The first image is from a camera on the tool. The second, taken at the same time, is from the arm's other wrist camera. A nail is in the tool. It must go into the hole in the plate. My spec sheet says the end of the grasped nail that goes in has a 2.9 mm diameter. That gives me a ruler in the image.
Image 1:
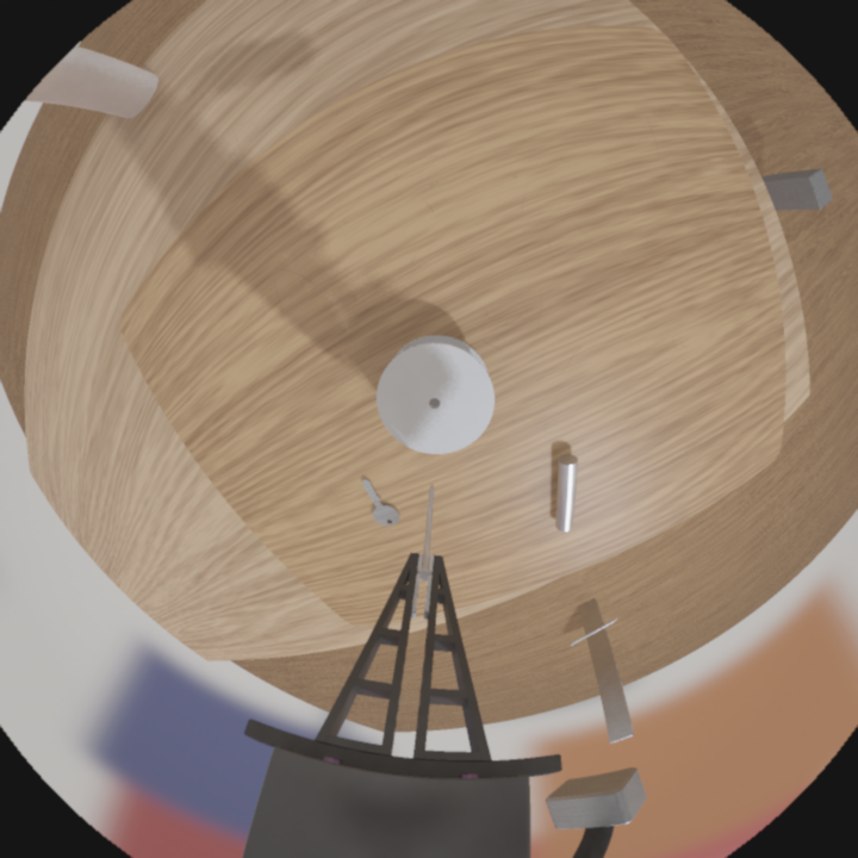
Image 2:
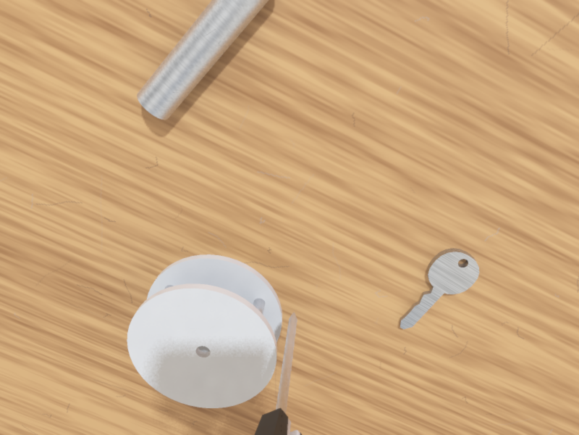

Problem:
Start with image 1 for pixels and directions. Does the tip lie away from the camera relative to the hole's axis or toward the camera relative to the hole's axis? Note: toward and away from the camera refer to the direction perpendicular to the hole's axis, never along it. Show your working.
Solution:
Image 1: tip at (432, 483), hole at (434, 403)
Image 2: tip at (294, 312), hole at (203, 351)
Let g be the gap along the axis, d the offset away from image 1's camera, and s the offset to the right in image 1
s ≈ 4.0 mm
In image 1 it looks 43.6 mm out along the axis: 0.36 g + 0.93 d - 0.03 s = 43.6
In image 2 it looks -22.3 mm out along the axis: 0.68 g - 0.56 d - 0.48 s = -22.3
Solving: g = 6.6 mm, d = 44.4 mm
So: Away
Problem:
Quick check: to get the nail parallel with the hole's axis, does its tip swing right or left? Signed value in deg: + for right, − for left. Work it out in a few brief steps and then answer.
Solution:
Tip at (432, 483)
50 mm back along its center line: (426, 550)
If it were straight, that would be at (425, 550)
The difference has a component of 1.7 px right
At about 2.35 px/mm, that's 1.7 / 2.35 = 0.7 mm
Its rear end leans asin(0.7 / 50) = 1° that way, so its tip points left
So: 1
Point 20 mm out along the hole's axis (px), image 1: (432, 419)
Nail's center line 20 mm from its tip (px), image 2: (289, 349)
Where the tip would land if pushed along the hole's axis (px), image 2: (295, 302)
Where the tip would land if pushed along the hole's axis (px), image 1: (433, 477)
